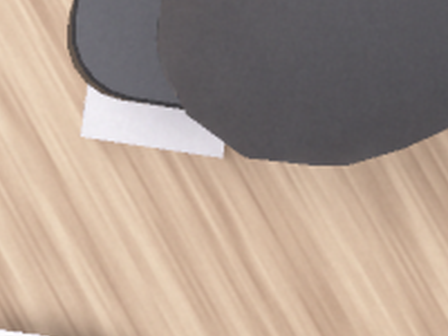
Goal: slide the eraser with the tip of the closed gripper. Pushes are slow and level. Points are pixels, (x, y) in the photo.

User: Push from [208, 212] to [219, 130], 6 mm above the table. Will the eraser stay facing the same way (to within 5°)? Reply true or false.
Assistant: false

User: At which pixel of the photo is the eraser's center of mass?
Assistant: [154, 118]

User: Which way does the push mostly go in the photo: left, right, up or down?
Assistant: up
